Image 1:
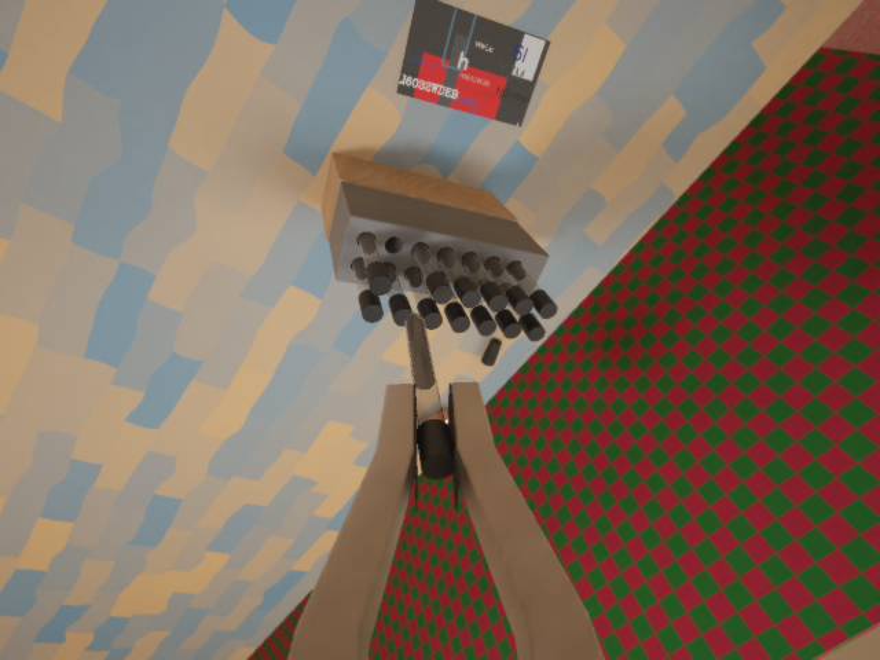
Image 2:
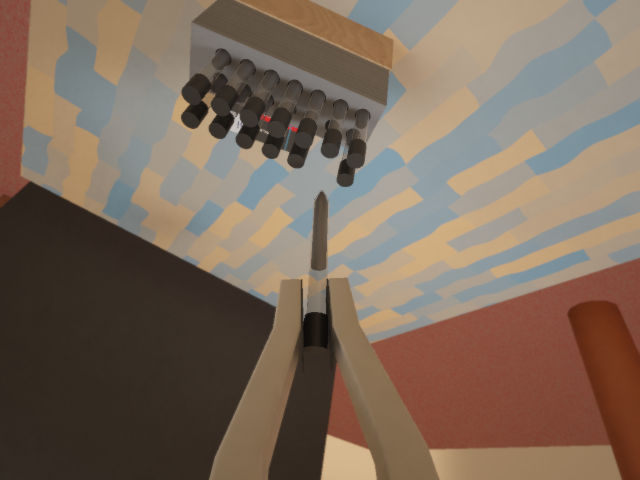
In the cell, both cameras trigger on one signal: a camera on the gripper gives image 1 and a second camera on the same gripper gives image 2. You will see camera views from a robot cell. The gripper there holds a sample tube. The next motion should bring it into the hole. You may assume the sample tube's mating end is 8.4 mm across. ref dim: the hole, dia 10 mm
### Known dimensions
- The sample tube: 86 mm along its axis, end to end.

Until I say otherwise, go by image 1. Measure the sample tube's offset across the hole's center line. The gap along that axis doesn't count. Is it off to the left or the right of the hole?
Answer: left
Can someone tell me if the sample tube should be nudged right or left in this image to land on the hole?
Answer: It should be nudged right.
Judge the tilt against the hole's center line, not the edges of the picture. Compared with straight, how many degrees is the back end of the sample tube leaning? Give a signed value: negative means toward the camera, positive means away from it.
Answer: -6.9°
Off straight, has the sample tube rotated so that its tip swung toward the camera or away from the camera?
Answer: Away from the camera
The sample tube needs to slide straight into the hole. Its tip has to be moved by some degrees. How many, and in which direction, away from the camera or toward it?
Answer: 6.9 degrees, toward the camera.
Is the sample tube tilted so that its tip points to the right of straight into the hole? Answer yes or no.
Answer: yes
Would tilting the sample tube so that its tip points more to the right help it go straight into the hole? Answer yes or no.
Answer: no
